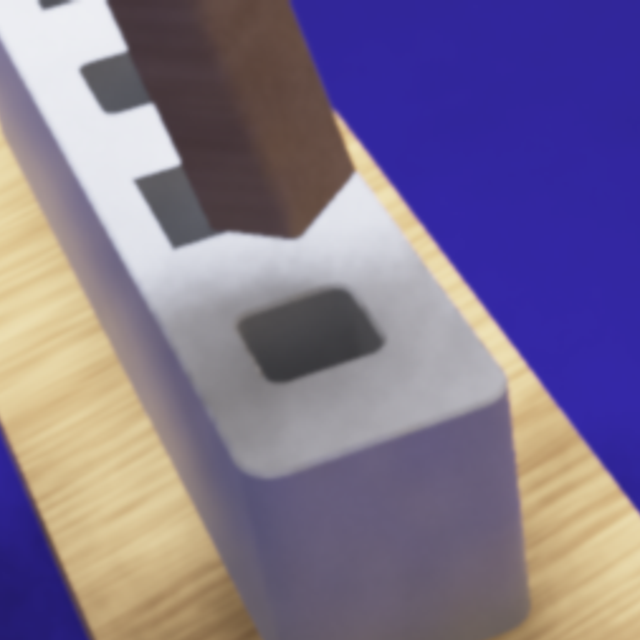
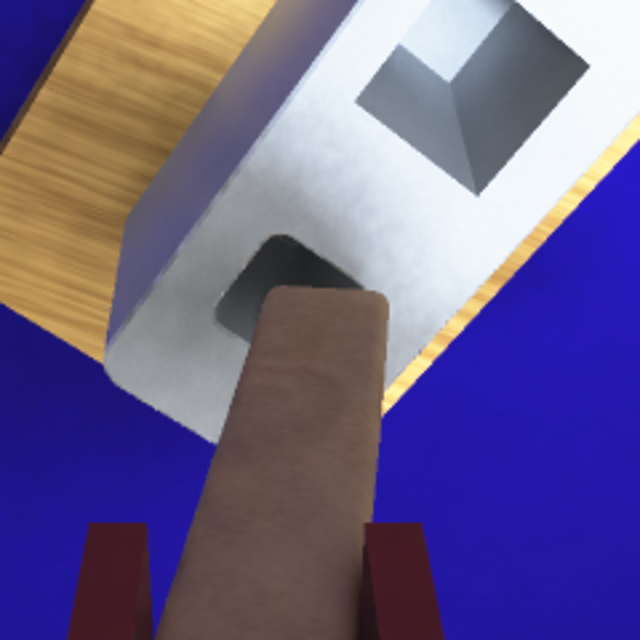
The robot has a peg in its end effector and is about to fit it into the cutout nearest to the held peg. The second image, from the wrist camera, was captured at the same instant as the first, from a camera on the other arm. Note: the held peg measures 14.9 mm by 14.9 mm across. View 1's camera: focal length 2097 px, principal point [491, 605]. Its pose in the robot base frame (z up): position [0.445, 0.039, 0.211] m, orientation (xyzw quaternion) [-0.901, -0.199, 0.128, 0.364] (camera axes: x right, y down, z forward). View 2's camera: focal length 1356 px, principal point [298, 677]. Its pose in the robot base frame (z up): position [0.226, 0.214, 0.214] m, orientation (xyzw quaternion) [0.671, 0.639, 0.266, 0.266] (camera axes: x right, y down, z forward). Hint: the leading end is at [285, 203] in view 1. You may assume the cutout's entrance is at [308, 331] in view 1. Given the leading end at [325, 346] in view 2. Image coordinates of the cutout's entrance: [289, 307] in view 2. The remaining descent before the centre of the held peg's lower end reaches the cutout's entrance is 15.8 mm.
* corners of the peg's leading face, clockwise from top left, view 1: [273, 166], [355, 174], [298, 241], [215, 231]
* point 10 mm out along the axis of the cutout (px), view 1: [296, 266]
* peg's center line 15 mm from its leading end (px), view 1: [241, 100]
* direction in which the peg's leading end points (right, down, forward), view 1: [0.28, 0.68, 0.68]
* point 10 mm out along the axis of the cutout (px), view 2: [290, 346]
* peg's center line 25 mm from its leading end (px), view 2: [309, 430]
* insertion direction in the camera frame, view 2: [-0.02, -0.70, 0.72]
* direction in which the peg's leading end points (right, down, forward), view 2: [0.09, -0.56, 0.82]
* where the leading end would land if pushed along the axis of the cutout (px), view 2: [322, 283]
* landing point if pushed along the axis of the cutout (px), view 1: [304, 306]

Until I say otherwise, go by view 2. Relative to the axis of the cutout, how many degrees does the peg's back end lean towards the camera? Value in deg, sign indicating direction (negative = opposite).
10

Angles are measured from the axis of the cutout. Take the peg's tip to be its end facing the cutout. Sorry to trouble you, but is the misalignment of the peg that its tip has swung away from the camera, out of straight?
Yes

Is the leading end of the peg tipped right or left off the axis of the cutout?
right

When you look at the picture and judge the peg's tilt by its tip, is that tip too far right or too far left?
The tip is too far right.

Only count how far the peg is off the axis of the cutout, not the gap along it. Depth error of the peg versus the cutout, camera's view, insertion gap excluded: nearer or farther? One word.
nearer

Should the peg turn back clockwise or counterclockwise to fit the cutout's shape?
clockwise
